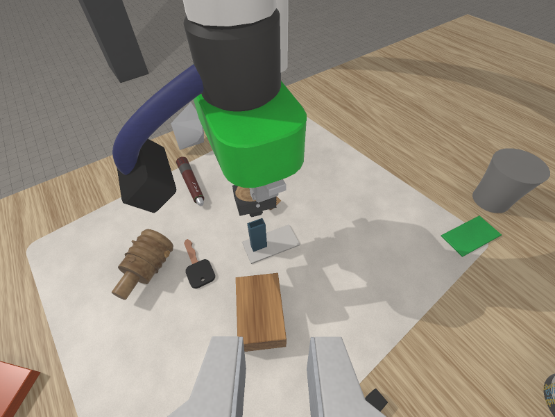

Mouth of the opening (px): [256, 223]
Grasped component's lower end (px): [255, 214]
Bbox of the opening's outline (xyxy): [248, 219, 263, 228]
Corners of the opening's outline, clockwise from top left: [248, 223], [261, 219], [263, 223], [250, 228]
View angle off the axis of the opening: 35 deg
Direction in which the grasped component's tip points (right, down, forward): [0.01, 0.65, 0.76]
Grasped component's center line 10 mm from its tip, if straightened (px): [255, 207]
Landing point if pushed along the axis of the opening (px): [256, 218]
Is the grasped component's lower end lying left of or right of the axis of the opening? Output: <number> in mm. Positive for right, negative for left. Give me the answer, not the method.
1
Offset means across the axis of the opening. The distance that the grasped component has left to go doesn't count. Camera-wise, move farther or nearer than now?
Nearer
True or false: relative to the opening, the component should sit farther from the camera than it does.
False
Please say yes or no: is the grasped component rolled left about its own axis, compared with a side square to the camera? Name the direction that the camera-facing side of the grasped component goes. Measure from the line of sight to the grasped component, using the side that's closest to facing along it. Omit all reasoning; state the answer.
No
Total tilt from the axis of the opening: 3 deg
